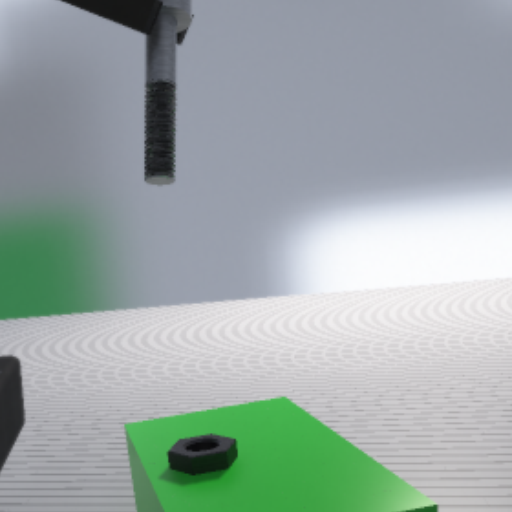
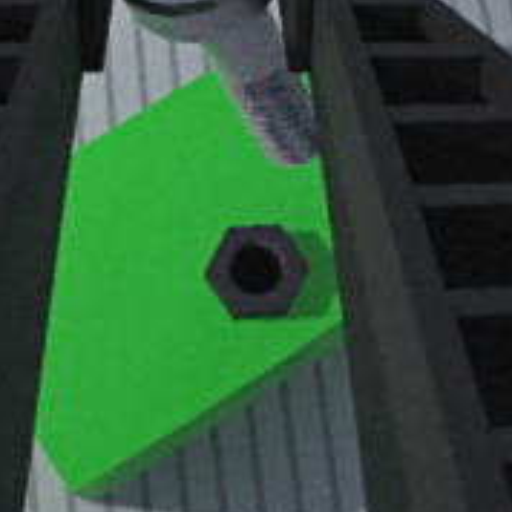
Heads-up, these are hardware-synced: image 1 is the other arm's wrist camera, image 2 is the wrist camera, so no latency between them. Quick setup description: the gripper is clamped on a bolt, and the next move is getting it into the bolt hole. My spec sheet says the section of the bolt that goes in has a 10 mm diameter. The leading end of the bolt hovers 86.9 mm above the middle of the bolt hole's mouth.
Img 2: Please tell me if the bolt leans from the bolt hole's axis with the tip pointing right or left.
right
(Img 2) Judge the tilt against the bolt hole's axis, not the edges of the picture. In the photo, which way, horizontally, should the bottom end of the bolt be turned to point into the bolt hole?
Left
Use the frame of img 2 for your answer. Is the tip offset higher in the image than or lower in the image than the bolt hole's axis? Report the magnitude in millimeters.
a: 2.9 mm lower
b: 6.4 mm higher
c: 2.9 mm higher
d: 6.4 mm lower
a
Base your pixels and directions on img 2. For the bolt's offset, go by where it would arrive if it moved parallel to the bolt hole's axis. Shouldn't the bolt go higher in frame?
Yes
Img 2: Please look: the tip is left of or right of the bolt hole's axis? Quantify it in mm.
right, 0.9 mm
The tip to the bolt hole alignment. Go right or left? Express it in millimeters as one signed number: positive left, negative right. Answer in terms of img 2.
0.9
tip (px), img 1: (159, 181)
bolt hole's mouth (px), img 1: (201, 444)
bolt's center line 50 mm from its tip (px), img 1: (161, 21)
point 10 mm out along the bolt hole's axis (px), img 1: (198, 416)
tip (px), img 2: (293, 137)
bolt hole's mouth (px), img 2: (257, 268)
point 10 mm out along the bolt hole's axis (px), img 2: (259, 256)
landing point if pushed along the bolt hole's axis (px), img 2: (261, 280)
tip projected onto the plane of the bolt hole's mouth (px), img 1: (192, 445)
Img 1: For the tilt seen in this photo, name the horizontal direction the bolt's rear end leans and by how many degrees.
Right, 8°
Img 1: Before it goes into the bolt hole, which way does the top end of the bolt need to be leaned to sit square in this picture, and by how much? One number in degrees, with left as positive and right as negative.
8°
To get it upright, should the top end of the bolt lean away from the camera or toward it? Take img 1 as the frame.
toward
